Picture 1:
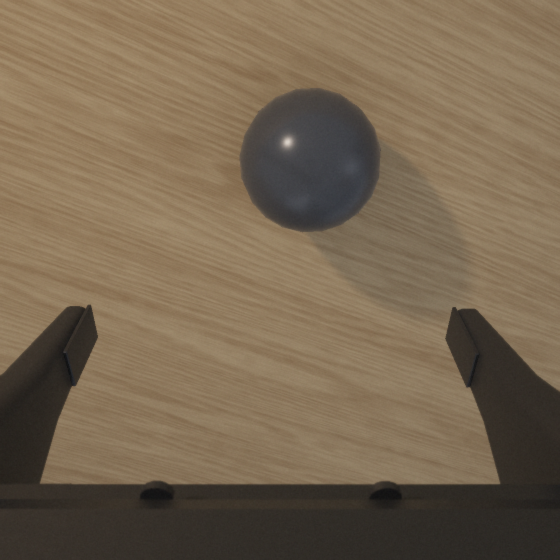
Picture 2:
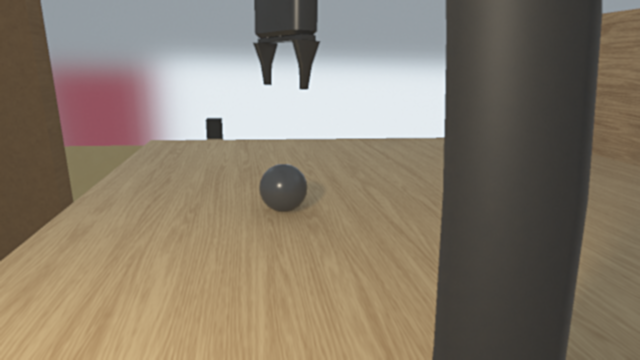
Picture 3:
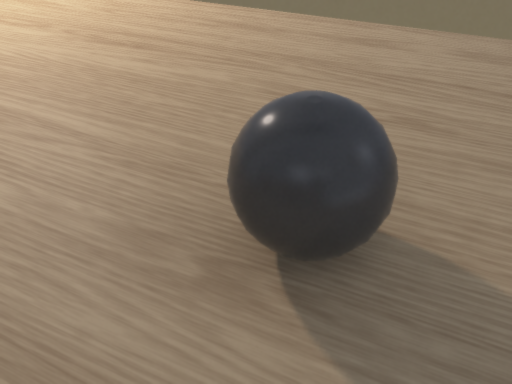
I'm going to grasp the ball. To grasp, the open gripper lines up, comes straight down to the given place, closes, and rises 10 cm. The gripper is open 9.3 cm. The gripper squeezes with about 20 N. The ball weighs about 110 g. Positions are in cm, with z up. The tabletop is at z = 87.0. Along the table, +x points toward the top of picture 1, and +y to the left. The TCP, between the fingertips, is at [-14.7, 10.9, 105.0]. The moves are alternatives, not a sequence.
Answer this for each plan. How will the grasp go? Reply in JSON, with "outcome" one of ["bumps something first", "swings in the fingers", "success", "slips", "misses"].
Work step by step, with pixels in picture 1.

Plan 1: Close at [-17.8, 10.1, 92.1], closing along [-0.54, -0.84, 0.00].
Open fingertips: [206, 171] and [361, 261]
Their height above the table: 5.1 cm
Way in: clear.
The fingers overlap it by 1.2 cm from their tips.
They meet a corner or a slope.
That's too steep for friction to hold.
Answer: {"outcome": "slips"}

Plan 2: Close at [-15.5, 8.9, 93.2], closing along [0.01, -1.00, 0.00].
Open fingertips: [214, 184] and [415, 182]
Their height above the table: 6.2 cm
Way in: clear.
The fingers overlap it by 0.9 cm from their tips.
They meet a corner or a slope.
That's too steep for friction to hold.
Answer: {"outcome": "slips"}
